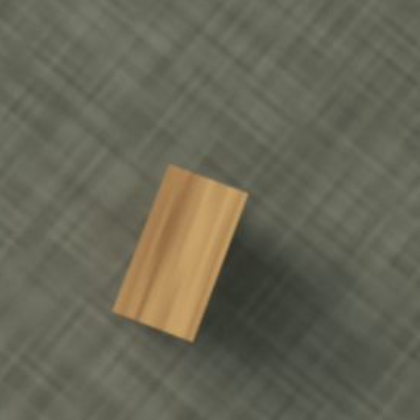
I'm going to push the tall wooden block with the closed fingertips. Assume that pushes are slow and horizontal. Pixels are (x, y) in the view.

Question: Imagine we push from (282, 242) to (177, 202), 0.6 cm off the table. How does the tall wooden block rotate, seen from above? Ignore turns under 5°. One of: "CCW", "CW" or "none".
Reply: CCW
